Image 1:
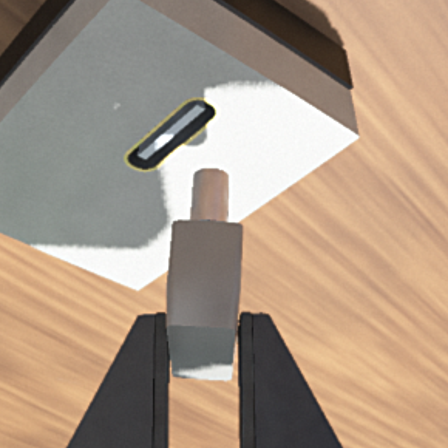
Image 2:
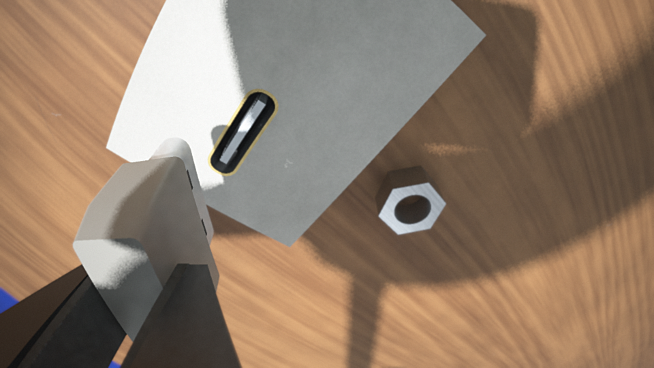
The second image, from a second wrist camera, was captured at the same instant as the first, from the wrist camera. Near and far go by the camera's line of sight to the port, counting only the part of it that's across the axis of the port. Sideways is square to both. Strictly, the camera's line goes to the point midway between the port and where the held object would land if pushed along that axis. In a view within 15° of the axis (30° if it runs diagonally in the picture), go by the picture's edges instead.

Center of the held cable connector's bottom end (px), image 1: [211, 204]
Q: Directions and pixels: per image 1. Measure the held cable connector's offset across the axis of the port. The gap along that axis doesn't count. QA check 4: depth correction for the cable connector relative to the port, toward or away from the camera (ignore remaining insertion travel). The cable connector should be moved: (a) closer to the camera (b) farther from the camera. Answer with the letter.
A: b
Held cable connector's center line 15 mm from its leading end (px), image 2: [164, 243]
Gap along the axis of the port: 1.78 cm
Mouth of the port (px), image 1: [170, 136]
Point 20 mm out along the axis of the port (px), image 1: [168, 221]
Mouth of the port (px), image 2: [240, 135]
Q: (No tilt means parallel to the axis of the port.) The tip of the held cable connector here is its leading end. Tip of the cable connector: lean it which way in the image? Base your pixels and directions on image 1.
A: Left
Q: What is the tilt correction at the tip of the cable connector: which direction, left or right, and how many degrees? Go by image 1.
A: Left, 4°
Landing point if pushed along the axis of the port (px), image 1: [209, 128]
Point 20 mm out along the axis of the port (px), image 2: [219, 188]
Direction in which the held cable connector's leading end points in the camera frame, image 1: [0.08, -0.83, 0.55]
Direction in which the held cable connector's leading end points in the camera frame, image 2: [-0.08, -0.50, 0.86]
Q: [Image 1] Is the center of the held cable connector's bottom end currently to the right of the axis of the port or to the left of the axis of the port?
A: Right
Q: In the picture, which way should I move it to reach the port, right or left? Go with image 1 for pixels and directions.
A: left
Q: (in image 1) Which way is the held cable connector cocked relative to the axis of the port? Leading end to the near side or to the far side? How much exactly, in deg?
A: 5° to the near side
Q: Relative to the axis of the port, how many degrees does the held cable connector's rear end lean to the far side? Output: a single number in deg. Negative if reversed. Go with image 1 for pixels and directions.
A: 5
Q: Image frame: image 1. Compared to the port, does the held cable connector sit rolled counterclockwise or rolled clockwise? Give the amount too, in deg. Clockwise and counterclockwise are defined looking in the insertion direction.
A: 40° counterclockwise
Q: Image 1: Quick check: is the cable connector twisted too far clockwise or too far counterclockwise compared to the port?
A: counterclockwise
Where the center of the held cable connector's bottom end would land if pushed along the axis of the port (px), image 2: [211, 145]
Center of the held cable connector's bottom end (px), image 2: [187, 192]
